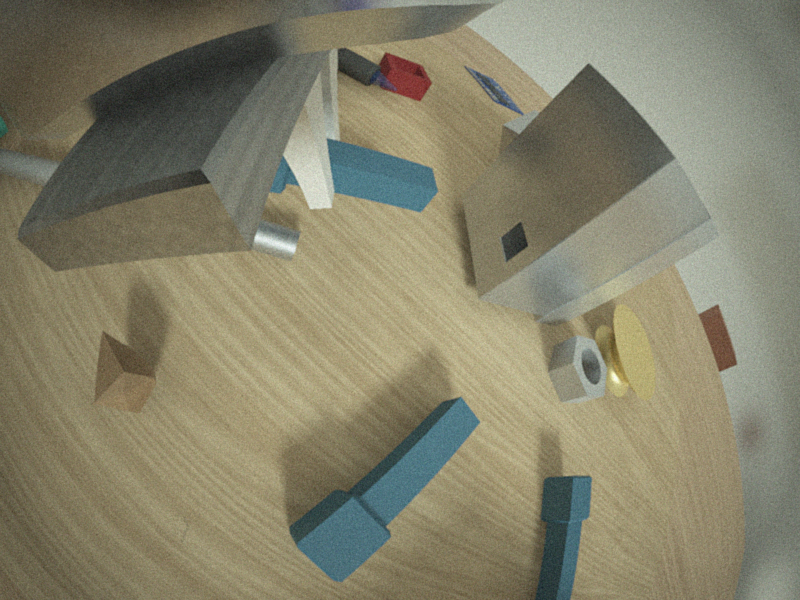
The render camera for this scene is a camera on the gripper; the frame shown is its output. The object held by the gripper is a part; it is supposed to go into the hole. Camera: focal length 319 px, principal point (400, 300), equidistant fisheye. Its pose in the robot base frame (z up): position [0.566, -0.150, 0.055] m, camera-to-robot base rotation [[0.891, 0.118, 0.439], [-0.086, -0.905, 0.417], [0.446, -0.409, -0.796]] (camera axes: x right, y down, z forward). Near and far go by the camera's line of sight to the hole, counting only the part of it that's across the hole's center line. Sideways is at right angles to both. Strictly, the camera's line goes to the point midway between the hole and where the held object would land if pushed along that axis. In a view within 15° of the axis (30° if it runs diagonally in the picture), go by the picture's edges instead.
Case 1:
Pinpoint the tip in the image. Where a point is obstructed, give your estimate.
(426, 190)
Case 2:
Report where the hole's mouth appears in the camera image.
(513, 241)
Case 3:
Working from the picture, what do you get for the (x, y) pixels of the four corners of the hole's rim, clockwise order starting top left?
(500, 237), (520, 220), (527, 245), (505, 261)
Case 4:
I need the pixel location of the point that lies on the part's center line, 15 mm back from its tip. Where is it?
(378, 176)
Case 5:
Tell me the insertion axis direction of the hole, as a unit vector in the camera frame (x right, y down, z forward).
[0.89, 0.19, 0.40]
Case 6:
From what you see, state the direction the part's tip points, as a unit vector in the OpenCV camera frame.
[0.89, 0.09, 0.45]
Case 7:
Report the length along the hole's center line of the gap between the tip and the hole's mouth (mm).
33.2
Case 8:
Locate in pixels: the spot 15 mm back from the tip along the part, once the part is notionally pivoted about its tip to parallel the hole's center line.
(378, 173)
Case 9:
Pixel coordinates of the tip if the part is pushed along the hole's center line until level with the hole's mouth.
(511, 225)
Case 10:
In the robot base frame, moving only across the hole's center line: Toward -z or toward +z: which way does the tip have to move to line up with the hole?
-z
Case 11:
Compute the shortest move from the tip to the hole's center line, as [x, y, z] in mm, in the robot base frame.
[-0.5, -6.0, -0.9]
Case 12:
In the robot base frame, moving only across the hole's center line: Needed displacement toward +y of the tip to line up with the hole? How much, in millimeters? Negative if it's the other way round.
-6.0
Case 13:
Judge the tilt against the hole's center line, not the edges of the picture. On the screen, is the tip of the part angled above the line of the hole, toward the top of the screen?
Yes
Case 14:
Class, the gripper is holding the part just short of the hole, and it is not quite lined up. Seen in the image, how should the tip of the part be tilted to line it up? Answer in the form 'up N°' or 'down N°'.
down 3.9°
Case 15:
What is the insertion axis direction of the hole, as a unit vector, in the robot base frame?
[1.00, -0.08, 0.00]
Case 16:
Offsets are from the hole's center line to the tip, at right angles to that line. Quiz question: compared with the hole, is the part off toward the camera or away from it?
Away from it
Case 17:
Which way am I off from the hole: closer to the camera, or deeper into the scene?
Deeper into the scene.
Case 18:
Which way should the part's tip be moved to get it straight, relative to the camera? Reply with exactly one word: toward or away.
toward
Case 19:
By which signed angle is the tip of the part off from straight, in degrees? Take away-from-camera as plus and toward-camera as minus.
+4.8°
